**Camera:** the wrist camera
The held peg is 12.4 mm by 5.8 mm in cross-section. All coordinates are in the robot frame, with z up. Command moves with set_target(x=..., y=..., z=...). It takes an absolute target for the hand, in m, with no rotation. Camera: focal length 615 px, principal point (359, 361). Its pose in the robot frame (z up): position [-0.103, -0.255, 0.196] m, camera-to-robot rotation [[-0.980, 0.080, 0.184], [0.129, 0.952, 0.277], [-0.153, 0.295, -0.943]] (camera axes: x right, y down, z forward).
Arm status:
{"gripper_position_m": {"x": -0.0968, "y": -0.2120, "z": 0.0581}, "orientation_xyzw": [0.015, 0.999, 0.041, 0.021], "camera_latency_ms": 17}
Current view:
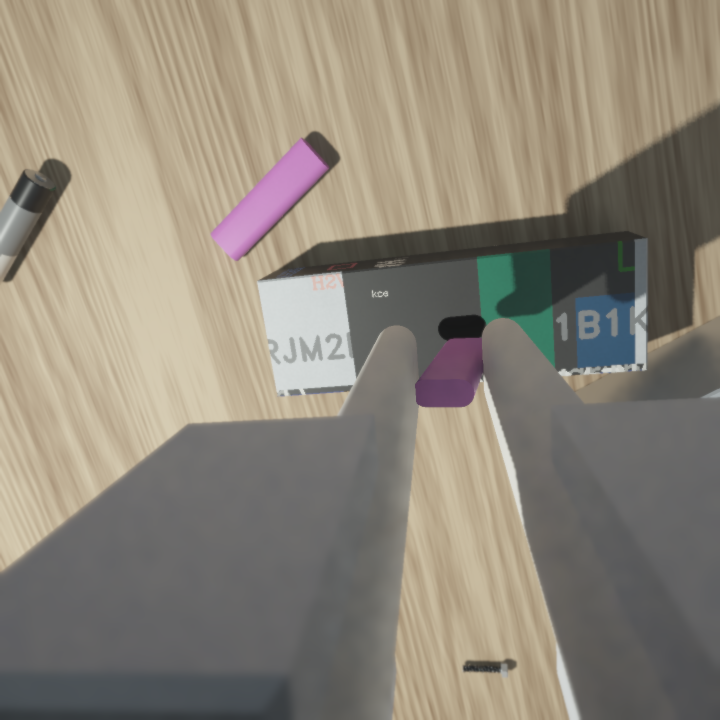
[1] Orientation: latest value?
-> [0.015, 0.999, 0.041, 0.021]
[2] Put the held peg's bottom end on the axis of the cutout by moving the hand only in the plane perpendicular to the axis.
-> set_target(x=-0.0956, y=-0.2132, z=0.0581)
